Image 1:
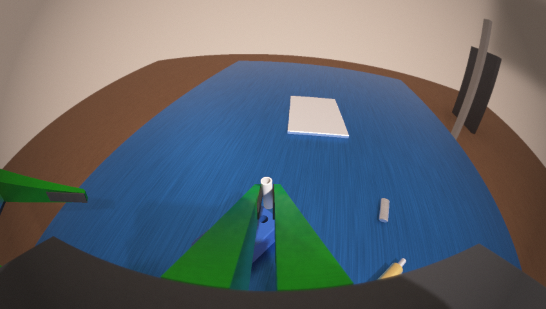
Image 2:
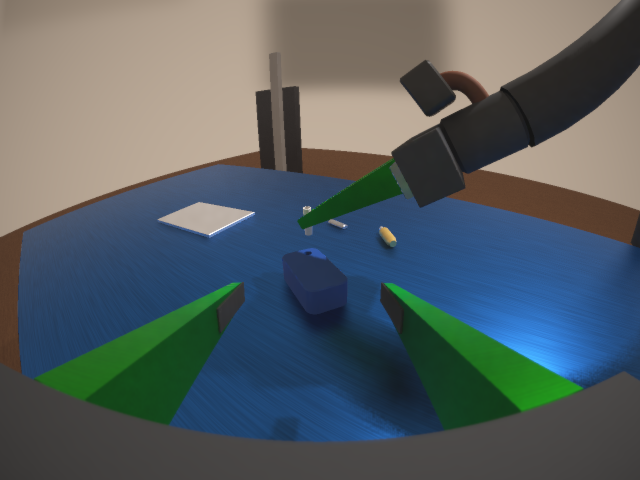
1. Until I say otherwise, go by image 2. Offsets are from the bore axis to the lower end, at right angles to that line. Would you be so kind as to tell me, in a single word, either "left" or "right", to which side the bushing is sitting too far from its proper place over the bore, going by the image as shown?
right
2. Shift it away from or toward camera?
Toward
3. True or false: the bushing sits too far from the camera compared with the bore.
True
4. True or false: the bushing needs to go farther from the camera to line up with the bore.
False
